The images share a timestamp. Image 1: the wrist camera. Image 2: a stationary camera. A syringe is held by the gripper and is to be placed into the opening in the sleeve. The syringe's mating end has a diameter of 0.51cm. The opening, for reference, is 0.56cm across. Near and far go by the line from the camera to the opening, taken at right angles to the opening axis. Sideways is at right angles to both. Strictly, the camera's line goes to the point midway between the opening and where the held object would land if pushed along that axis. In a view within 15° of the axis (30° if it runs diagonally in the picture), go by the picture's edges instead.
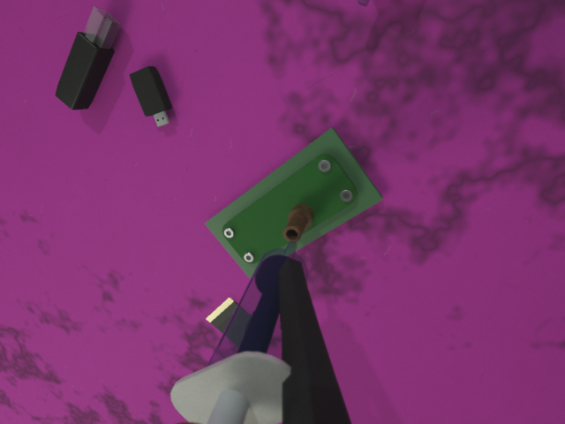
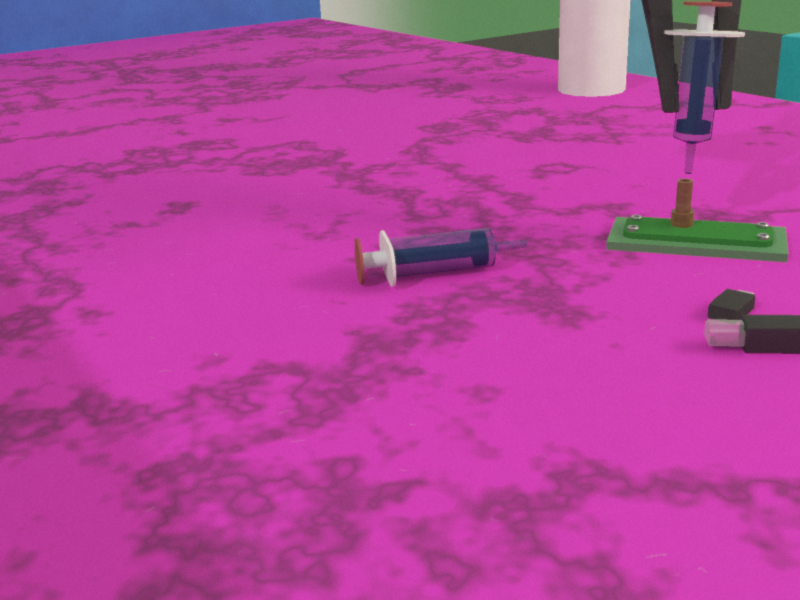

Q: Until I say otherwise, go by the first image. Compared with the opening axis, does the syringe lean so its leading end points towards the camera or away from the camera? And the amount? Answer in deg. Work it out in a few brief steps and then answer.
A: If it were straight, the syringe would be seen about 30° from end-on
It's seen about 34° from end-on
Its rear end leans 34 - 30 = 4° away from the camera, so its leading end points towards the camera
=> Towards, 4°

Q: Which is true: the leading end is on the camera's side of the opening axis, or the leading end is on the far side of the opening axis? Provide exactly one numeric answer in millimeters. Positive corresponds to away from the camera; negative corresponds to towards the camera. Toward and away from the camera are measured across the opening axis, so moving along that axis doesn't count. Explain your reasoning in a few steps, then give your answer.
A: The first image: leading end at [292, 244], opening at [291, 234]
The second image: leading end at [688, 173], opening at [685, 180]
Let g be the gap along the axis, d the offset away from the first image's camera, and s the offset to the right in the first image
s ≈ 2.5 mm
In the first image it looks 3.8 mm out along the axis: 0.47 g + 0.88 d - 0.01 s = 3.8
In the second image it looks 4.2 mm out along the axis: 0.96 g + 0.12 d + 0.25 s = 4.2
Solving: g = 3.4 mm, d = 2.5 mm
=> 2.5

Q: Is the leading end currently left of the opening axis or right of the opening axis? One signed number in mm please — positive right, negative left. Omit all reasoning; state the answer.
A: 2.5

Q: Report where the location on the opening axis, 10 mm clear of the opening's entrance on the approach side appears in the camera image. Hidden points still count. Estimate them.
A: [286, 244]

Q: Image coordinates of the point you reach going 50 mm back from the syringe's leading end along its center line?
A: [262, 323]

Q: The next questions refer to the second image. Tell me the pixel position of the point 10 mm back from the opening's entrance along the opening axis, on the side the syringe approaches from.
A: [686, 163]

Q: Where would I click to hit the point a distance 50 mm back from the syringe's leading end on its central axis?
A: [698, 82]

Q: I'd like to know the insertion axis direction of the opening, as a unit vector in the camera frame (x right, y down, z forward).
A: [0.04, 0.92, 0.40]

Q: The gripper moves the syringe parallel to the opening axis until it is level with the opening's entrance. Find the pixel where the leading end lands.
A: [687, 178]

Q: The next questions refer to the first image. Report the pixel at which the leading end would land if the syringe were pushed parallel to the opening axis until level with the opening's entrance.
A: [294, 241]
